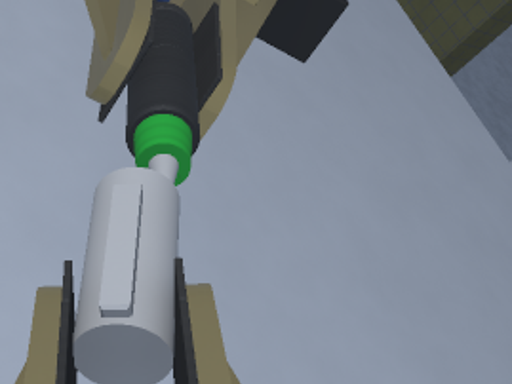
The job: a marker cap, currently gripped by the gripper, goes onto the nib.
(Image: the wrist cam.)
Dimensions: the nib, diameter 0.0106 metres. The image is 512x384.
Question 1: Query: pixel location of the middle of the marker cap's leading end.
[136, 199]
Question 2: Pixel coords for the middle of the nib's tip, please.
[163, 186]
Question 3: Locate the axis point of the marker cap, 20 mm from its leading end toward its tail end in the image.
[128, 285]
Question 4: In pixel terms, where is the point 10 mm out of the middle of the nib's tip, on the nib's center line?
[164, 222]
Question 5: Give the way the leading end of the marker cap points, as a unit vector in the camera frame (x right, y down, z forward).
[0.10, -0.67, 0.74]
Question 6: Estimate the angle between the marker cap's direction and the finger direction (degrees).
12
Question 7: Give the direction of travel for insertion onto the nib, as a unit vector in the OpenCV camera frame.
[0.06, -0.60, 0.80]
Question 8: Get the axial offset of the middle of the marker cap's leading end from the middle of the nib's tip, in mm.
1
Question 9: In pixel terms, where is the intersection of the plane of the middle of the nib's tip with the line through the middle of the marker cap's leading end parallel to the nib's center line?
[136, 196]
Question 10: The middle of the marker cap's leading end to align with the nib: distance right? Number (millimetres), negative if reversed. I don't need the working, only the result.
5
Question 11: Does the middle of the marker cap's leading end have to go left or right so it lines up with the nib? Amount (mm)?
5 mm right
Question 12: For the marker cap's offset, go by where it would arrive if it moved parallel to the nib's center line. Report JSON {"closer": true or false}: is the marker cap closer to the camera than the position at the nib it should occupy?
{"closer": false}
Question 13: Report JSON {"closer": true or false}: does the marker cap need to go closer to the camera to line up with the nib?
{"closer": true}
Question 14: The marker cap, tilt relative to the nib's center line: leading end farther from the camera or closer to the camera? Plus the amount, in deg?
5 degrees closer
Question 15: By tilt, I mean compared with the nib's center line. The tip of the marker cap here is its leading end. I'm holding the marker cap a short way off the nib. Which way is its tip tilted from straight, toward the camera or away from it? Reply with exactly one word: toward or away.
toward
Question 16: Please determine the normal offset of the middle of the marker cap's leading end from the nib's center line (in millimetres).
5
